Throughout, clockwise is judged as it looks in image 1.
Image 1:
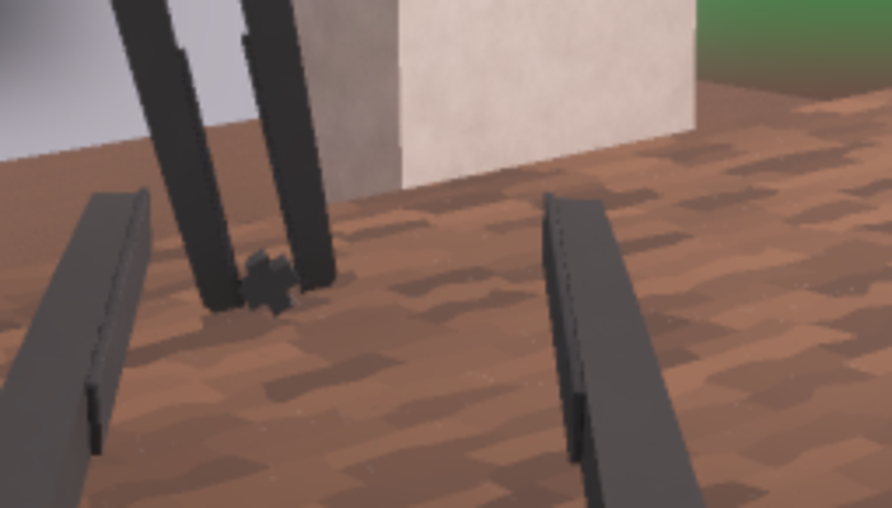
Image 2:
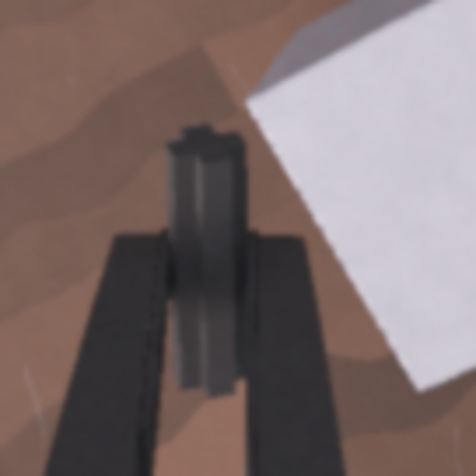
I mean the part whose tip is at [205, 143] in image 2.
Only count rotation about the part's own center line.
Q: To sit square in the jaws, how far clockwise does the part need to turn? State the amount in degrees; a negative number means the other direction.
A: 17.7
